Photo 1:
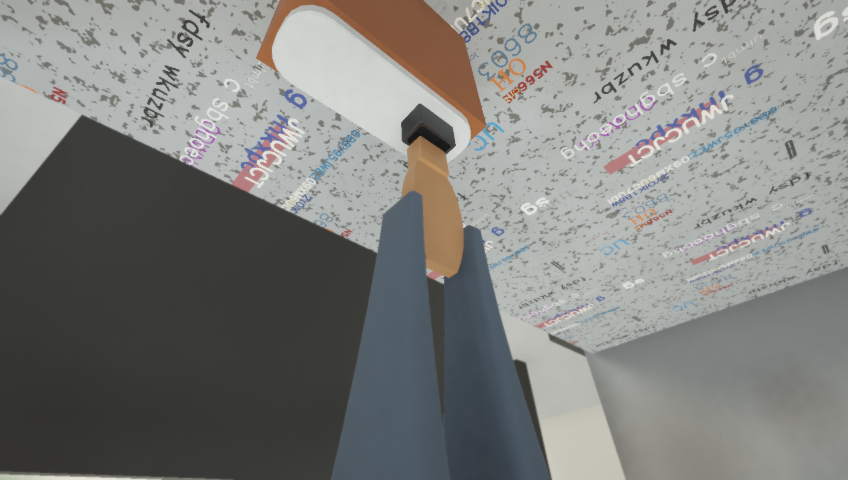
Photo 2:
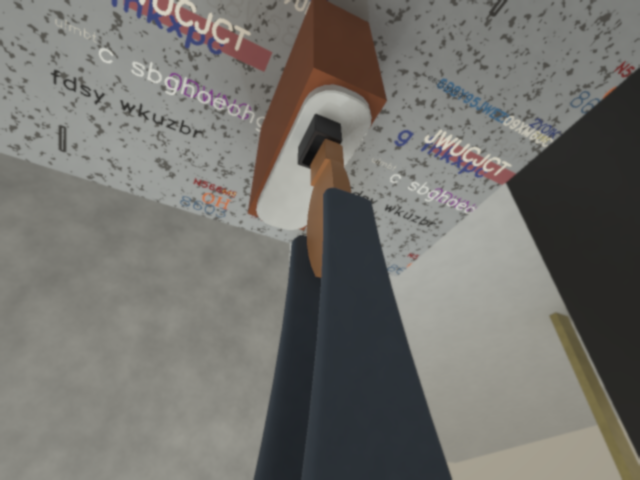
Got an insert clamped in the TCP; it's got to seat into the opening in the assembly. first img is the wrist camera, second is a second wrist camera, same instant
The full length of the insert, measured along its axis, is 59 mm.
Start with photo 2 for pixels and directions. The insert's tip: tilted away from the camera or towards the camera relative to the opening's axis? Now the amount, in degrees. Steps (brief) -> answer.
Tip at (326, 153)
10 mm back along its center line: (326, 169)
If it were straight, that would be at (326, 169)
The difference has a component of 0.0 px towards the camera
At about 1.94 px/mm, that's 0.0 / 1.94 = 0.0 mm
Its rear end leans asin(0.0 / 10) = 0° that way
So: 0°
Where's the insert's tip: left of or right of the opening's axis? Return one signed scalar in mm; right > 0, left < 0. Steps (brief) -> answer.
Tip at (326, 153), opening at (319, 153)
Gap along the axis ≈ 0.2 mm
Pushed straight in, it lands at (326, 153)
Its miss has a component of 7.0 px right
Scale that way ≈ 2.37 px/mm
Offset = 7.0 / 2.37 = 3.0 mm
So: 3.0
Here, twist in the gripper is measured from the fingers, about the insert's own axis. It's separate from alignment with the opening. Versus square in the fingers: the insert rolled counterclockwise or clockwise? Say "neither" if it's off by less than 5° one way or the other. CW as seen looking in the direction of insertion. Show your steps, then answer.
Across its tip, its midline runs from (318, 150) to (334, 156)
Square in the fingers, that would run from (318, 150) to (334, 156)
So it's rolled about 0°
So: neither
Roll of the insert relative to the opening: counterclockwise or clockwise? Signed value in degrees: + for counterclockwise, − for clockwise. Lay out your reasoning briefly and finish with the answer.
Across its tip, its midline runs from (318, 150) to (334, 156)
Matched to the opening, that would run from (318, 150) to (334, 156)
So it's rolled about 0°
So: 0
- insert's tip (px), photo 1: (426, 149)
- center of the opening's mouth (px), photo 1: (429, 143)
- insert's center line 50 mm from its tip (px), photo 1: (436, 245)
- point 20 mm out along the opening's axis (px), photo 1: (432, 177)
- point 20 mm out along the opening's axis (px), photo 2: (319, 184)
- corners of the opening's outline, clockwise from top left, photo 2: (316, 133), (338, 142), (321, 170), (301, 163)
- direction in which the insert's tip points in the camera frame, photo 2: [-0.01, -0.76, 0.65]
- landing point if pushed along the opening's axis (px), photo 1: (426, 149)
